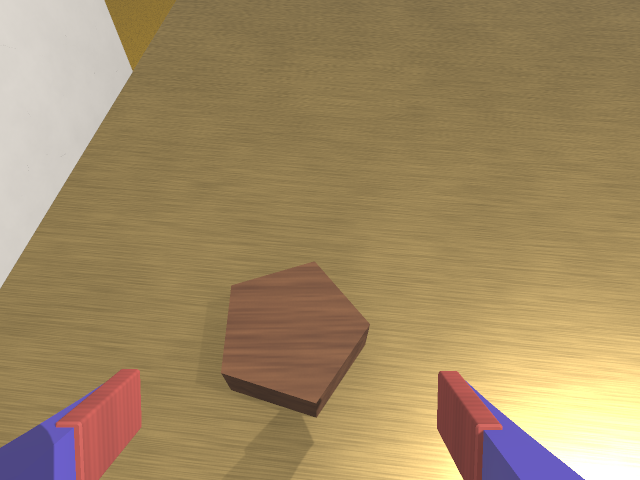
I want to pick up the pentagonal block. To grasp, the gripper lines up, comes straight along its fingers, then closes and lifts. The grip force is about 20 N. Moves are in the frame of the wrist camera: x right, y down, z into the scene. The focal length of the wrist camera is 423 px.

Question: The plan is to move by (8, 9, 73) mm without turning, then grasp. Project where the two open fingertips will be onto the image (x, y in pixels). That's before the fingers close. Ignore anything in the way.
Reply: (221, 360) and (412, 361)

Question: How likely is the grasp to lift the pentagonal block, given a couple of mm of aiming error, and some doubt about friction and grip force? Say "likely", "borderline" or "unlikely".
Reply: likely
